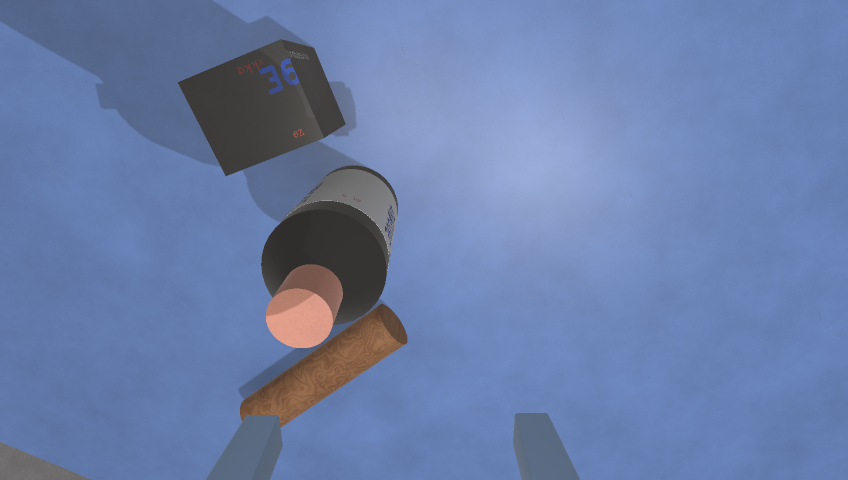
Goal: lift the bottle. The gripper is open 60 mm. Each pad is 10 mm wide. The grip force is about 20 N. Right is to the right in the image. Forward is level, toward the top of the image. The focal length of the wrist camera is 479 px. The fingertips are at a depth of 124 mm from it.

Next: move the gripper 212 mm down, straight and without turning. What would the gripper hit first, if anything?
The bottle

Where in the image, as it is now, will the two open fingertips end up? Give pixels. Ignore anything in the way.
(368, 211) and (457, 210)

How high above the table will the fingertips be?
45 mm
